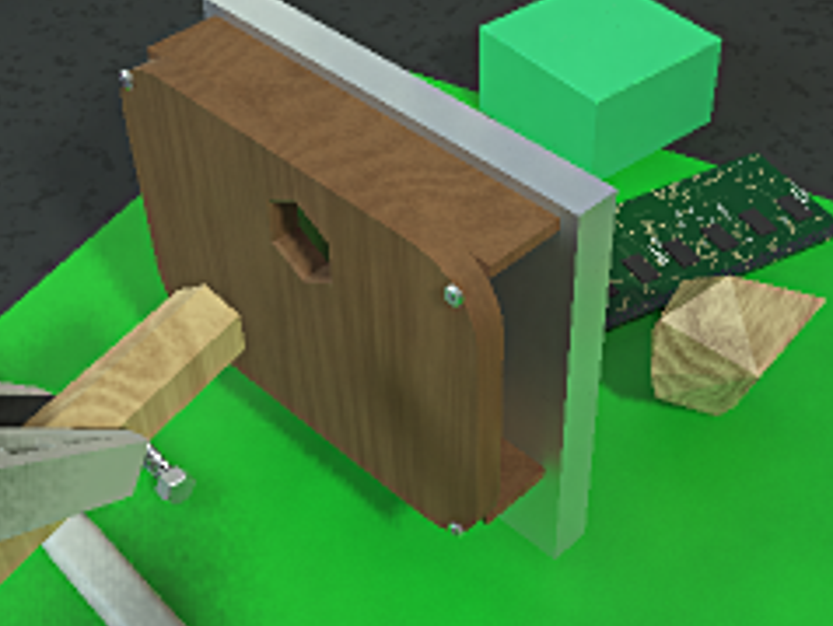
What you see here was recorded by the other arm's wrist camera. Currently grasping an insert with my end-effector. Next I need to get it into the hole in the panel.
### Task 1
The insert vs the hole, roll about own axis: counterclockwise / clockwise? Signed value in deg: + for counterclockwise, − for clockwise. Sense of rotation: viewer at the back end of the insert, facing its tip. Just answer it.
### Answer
+2
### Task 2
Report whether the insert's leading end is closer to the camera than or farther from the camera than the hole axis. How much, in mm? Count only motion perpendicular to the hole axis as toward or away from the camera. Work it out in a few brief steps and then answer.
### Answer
Tip at (211, 319), hole at (299, 242)
Gap along the axis ≈ 25.1 mm
Pushed straight in, it lands at (312, 256)
Its miss has a component of 3.8 px closer to the camera
Scale that way ≈ 2.29 px/mm
Offset = 3.8 / 2.29 = 1.7 mm
Answer: closer, 1.7 mm
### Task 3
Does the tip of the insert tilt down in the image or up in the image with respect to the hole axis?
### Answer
up
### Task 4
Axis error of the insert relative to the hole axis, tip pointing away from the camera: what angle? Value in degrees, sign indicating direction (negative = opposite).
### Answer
+11
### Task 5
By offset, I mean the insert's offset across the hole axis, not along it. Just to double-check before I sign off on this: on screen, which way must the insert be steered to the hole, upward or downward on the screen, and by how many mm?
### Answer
Upward, 3.7 mm
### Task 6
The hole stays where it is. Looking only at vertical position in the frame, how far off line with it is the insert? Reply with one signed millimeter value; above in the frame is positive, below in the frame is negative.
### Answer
-3.7 mm
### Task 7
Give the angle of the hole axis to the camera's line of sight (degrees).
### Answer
63°
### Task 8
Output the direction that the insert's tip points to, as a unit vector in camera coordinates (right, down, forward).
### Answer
[0.50, -0.58, 0.65]
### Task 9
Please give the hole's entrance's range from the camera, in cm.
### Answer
27.1 cm
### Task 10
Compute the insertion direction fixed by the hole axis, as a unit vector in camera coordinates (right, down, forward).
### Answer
[0.69, -0.50, 0.52]
